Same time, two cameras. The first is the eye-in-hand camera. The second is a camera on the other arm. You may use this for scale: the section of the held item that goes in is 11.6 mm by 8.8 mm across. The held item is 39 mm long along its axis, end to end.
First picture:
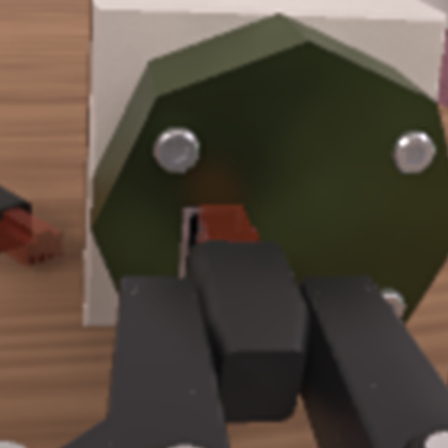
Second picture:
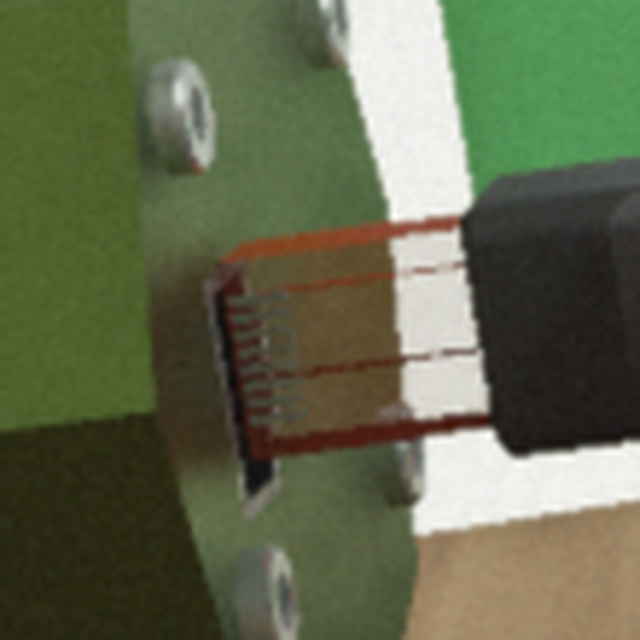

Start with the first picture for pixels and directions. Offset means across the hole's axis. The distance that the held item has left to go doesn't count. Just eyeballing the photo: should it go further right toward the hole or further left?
It should go further left.

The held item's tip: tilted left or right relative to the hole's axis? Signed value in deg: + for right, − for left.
0

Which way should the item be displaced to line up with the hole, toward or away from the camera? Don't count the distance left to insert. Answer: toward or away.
away

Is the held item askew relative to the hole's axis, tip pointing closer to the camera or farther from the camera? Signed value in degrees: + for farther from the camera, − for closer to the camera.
0

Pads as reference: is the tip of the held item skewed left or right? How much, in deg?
0°
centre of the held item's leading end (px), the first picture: (217, 238)
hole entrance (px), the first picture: (209, 248)
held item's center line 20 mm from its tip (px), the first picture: (237, 304)
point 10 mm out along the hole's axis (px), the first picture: (218, 279)
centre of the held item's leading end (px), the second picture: (244, 351)
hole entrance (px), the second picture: (243, 386)
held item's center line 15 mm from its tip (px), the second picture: (497, 317)
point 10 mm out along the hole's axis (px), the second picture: (411, 363)
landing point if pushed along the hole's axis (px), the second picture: (242, 351)
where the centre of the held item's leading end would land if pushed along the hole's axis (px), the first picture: (217, 238)

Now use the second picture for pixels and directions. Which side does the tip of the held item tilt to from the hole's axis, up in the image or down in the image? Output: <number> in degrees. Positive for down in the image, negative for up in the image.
0
